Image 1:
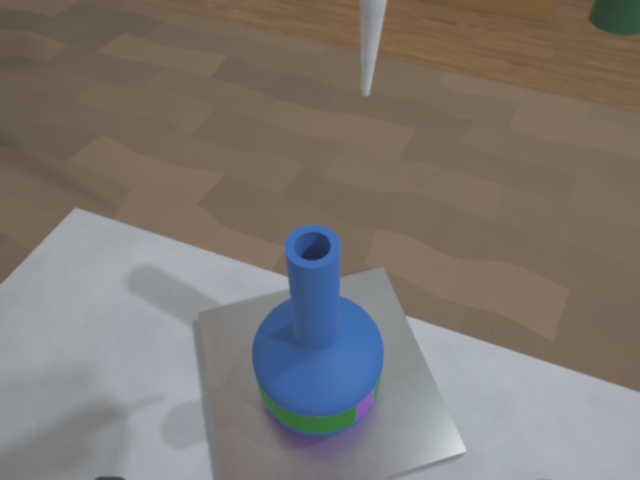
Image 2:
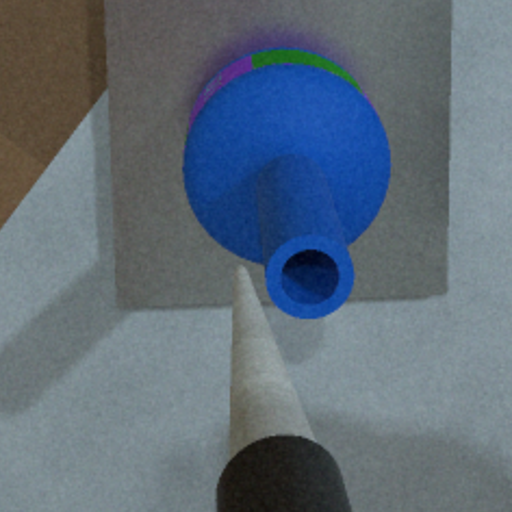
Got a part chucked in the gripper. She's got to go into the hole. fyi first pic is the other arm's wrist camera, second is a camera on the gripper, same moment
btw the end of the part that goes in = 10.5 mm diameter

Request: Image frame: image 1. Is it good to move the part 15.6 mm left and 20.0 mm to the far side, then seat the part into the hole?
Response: Not yet. That move goes the wrong way. Tilt the part's tail end 3° to the far side, pivoting on its tip. Move the part 15.6 mm left and 20.0 mm to the near side. Then push it straight in.
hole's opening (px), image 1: [312, 245]
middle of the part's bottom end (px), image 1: [365, 93]
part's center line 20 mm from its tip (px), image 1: [371, 26]
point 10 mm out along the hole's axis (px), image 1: [311, 225]
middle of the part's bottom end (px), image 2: [240, 272]
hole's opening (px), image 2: [310, 277]
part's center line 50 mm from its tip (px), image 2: [275, 466]
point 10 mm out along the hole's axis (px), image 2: [314, 299]
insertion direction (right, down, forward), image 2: [-0.07, -0.16, 0.98]
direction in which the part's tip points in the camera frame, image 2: [-0.13, -0.15, 0.98]
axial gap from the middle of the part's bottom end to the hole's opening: 43.5 mm
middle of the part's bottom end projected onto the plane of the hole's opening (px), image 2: [236, 180]
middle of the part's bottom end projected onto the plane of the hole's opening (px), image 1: [359, 201]
